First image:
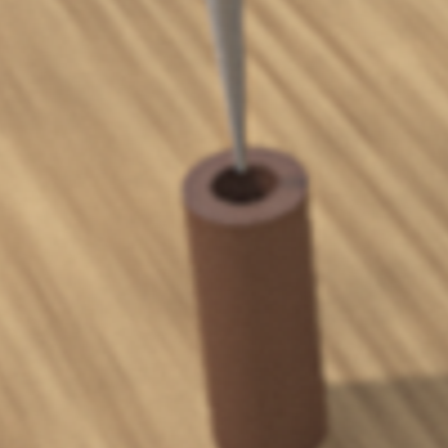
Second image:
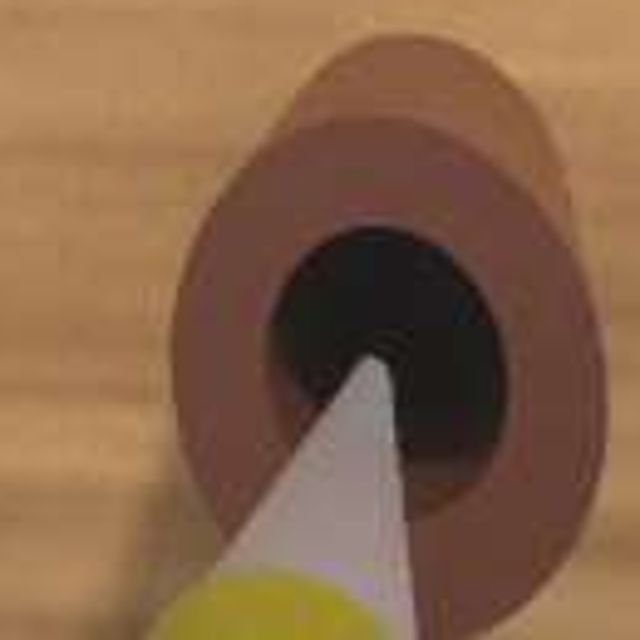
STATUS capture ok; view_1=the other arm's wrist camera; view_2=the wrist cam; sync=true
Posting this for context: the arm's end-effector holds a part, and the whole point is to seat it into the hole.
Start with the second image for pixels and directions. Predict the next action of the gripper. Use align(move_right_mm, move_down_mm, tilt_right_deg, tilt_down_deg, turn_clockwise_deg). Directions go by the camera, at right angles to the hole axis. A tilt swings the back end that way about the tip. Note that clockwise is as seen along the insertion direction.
align(0.4, 0.3, 0, 0, 0)

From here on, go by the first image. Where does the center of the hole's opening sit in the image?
(244, 183)

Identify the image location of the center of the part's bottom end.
(242, 168)

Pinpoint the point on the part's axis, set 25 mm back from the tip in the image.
(228, 31)

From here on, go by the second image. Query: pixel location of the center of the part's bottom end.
(372, 379)

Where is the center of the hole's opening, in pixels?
(385, 369)

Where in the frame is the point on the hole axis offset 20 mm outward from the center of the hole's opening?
(362, 484)

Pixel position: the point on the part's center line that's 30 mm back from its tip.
(324, 583)

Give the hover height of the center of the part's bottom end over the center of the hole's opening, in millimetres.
3.4 mm

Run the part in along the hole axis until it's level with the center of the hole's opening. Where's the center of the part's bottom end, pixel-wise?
(375, 362)

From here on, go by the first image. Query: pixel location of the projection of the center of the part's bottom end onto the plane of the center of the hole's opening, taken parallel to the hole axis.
(244, 185)

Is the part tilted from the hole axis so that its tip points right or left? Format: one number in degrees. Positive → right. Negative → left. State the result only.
0
